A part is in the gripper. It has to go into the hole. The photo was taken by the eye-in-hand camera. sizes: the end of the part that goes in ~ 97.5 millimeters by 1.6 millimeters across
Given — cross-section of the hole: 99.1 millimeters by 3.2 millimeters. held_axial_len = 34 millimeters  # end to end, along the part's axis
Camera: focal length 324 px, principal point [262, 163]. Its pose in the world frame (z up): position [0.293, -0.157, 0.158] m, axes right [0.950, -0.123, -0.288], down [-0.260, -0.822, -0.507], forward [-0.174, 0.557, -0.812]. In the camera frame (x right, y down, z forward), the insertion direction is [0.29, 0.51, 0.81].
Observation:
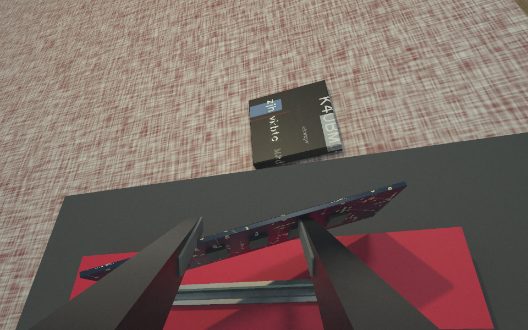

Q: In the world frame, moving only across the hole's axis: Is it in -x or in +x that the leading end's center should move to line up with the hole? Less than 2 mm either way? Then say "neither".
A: -x

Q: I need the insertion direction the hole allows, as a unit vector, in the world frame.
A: [0.00, 0.00, -1.00]

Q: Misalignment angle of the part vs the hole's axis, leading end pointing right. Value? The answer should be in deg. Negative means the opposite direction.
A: -17

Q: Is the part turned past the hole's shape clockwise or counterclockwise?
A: counterclockwise

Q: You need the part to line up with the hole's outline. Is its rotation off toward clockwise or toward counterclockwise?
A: It's off toward counterclockwise.

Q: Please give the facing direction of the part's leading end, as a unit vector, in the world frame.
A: [-0.27, 0.15, -0.95]

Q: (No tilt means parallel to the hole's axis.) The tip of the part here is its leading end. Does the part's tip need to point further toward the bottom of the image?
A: Yes

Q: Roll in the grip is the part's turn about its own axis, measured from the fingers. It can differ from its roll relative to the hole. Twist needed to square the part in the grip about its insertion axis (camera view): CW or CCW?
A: CW

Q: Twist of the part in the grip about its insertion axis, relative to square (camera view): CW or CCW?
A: CCW

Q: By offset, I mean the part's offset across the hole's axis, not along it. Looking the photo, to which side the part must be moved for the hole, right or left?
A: Left

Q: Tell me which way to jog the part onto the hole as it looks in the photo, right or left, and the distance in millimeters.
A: Left, 11 millimeters

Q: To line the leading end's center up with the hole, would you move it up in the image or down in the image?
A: Down

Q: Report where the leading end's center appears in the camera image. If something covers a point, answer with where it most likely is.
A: [255, 248]

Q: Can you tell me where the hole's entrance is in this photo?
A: [240, 292]

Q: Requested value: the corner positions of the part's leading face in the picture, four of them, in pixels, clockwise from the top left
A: [133, 281], [365, 214], [366, 218], [134, 285]

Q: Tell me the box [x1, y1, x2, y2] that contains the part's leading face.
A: [133, 214, 366, 285]

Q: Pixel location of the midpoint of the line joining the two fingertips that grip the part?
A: [250, 224]

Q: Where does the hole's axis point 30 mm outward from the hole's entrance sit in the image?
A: [209, 276]

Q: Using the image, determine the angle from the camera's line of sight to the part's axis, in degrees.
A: 10°

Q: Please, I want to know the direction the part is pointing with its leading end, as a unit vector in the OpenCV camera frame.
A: [0.00, 0.43, 0.90]

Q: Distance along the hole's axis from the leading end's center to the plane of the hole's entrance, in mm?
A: 16 mm

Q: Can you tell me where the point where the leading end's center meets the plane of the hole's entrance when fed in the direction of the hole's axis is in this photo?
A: [266, 259]

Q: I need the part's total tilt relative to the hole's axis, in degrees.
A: 18°
